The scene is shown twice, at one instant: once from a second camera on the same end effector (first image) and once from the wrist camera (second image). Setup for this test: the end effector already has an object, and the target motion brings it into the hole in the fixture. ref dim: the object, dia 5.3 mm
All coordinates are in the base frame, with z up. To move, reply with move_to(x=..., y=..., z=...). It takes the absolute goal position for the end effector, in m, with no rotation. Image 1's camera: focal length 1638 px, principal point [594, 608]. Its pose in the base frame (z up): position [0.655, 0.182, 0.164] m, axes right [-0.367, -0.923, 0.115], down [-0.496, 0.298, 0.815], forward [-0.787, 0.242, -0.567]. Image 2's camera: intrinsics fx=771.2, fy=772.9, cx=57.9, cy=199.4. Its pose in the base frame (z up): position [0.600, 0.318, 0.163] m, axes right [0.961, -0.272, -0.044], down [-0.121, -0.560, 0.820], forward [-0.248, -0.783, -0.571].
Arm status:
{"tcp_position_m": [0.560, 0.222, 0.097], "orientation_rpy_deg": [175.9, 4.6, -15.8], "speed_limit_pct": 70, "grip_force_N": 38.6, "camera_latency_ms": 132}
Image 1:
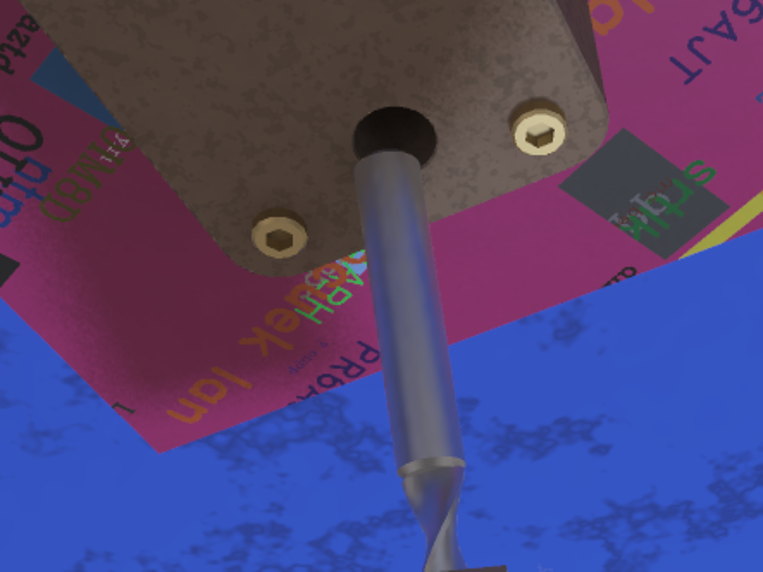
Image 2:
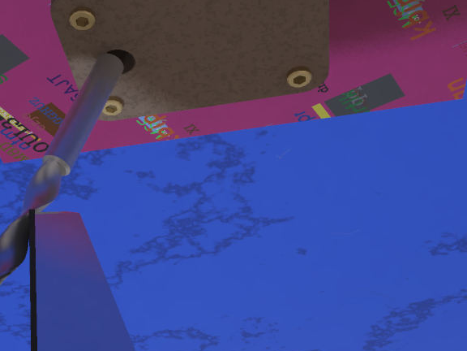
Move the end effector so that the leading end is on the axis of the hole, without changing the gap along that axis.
move_to(x=0.561, y=0.221, z=0.097)
